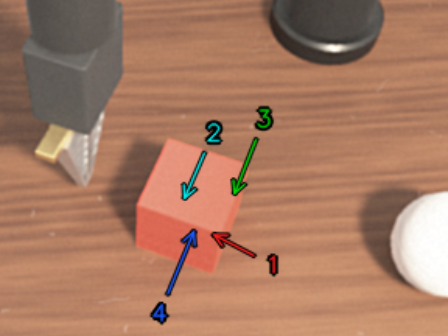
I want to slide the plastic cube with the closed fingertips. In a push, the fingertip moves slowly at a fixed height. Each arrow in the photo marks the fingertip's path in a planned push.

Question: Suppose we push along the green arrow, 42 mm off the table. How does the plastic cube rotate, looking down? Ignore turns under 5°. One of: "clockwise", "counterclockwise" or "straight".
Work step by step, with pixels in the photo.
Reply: The push goes from (256, 139) to (234, 193).
In the photo, it goes mostly down.
The center of mass is at (190, 207). Projected to the push's height, it's at (192, 194).
The push's line passes right of the center of mass.
Pushing down, right of the center of mass, turns it clockwise.
Answer: clockwise
